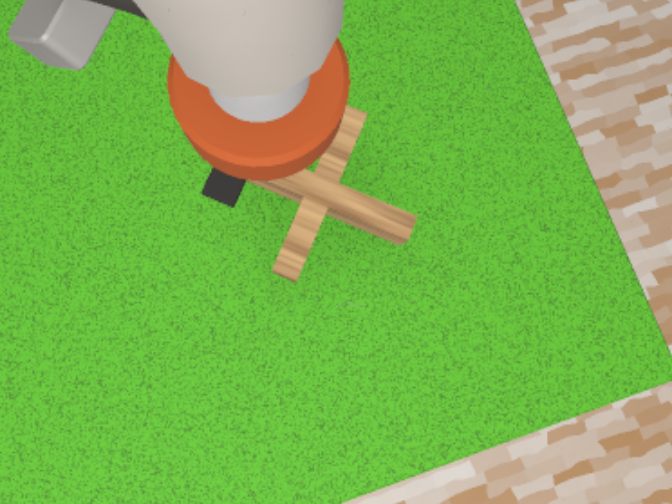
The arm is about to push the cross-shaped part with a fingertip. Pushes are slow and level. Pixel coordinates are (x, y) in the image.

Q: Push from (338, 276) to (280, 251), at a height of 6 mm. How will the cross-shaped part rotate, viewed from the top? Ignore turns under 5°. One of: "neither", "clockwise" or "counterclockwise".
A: clockwise
